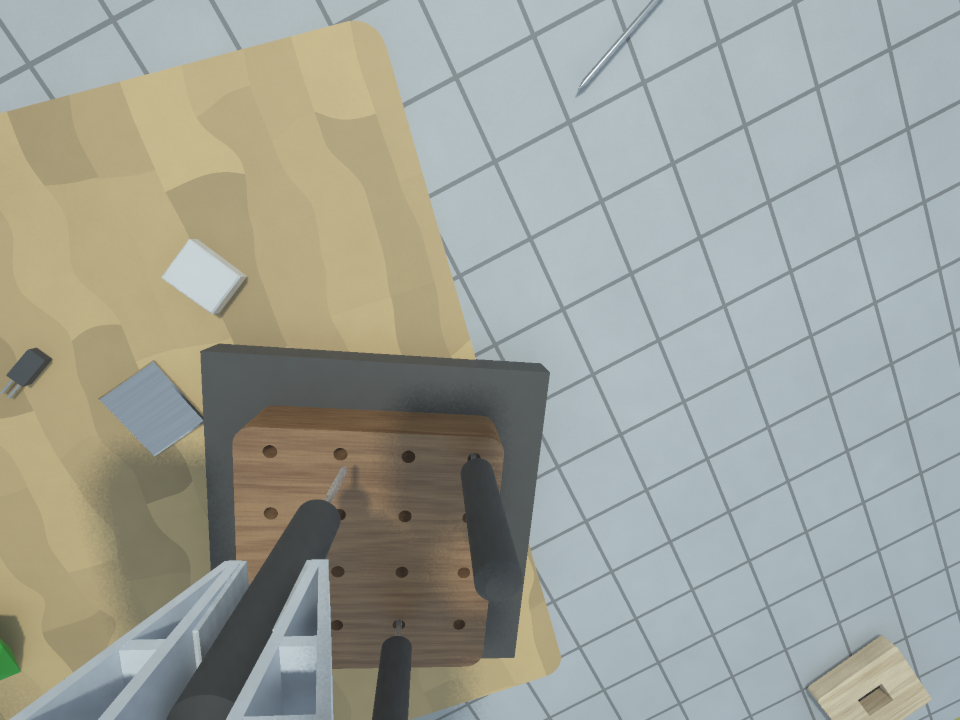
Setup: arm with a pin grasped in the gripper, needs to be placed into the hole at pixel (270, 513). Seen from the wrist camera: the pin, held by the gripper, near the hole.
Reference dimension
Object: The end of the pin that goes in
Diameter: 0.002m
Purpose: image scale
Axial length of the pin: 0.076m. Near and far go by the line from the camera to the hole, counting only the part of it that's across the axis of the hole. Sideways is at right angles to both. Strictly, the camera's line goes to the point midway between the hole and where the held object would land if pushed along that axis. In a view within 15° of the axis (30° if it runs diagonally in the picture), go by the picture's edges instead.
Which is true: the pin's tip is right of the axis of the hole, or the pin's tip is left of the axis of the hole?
right

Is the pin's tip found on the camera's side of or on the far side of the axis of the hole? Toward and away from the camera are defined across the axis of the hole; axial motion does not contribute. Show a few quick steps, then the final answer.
Tip at (346, 466), hole at (270, 513)
Gap along the axis ≈ 13.5 mm
Pushed straight in, it lands at (354, 446)
Its miss has a component of 95.1 px towards the camera
Scale that way ≈ 2.96 px/mm
Offset = 95.1 / 2.96 = 32.1 mm
So: camera's side

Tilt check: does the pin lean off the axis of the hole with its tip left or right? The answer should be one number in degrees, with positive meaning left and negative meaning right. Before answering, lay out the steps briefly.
Tip at (346, 466)
50 mm back along its center line: (280, 590)
If it were straight, that would be at (292, 595)
The difference has a component of 12.7 px left
At about 5.82 px/mm, that's 12.7 / 5.82 = 2.2 mm
Its tail end leans asin(2.2 / 50) = 3° that way, so its tip points right
So: -3

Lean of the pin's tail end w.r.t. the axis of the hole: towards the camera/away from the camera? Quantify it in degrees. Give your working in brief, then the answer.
If it were straight, the pin would be seen about 28° from end-on
It's seen about 28° from end-on
Its tail end leans 28 - 28 = 0°
So: 0°

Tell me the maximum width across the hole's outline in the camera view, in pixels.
14 px

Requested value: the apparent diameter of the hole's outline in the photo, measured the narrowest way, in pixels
12 px

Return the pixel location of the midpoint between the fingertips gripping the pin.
(279, 589)

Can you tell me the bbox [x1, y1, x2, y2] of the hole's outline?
[263, 507, 277, 519]

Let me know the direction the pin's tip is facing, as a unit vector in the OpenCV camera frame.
[-0.06, -0.20, 0.98]

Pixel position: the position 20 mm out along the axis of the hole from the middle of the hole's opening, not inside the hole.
(245, 553)

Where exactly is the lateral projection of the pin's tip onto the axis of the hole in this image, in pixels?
(254, 539)
